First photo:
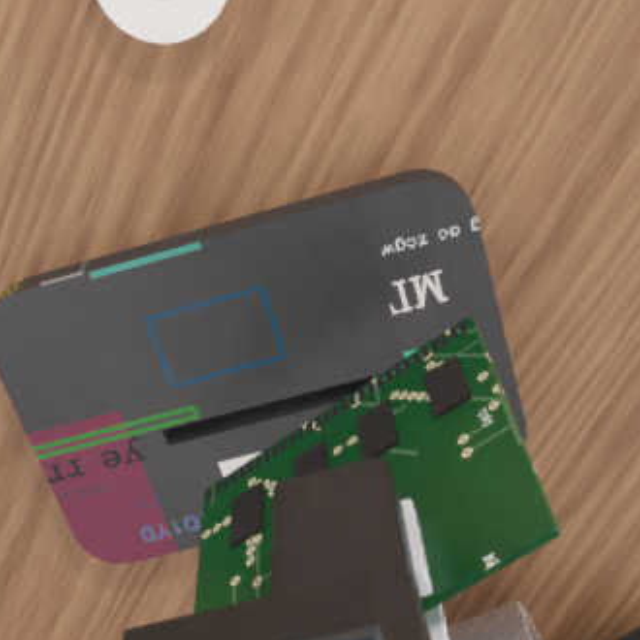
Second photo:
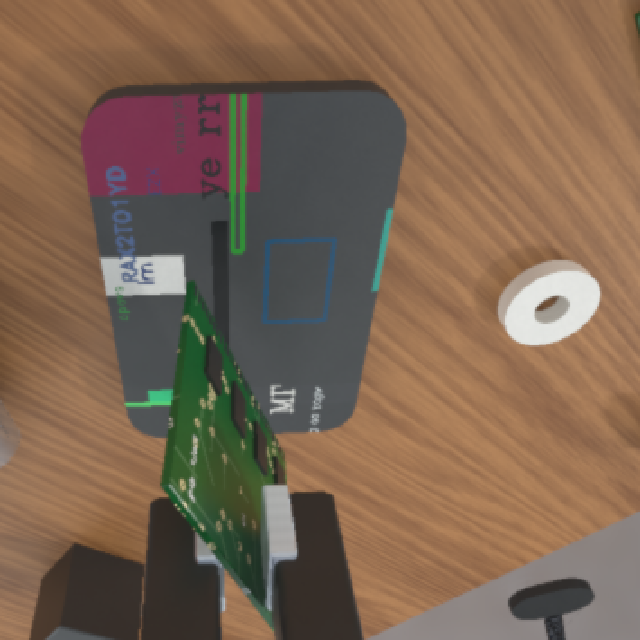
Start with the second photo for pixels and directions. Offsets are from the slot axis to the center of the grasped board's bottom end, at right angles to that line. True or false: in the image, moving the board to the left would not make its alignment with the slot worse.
True
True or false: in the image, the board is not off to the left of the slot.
True
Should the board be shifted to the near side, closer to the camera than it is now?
Yes
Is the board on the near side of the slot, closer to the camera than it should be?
No
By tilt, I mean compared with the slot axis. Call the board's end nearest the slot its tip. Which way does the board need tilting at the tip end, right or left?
Left
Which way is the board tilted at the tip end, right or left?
Right
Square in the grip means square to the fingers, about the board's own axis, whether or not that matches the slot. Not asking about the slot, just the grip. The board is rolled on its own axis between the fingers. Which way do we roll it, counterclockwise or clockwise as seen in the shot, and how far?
Clockwise, 21.8°
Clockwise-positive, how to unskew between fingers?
+21.8°
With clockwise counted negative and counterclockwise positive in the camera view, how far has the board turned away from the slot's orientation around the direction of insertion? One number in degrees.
+21.8°
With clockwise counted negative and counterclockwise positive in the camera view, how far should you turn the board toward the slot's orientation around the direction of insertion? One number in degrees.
-21.8°
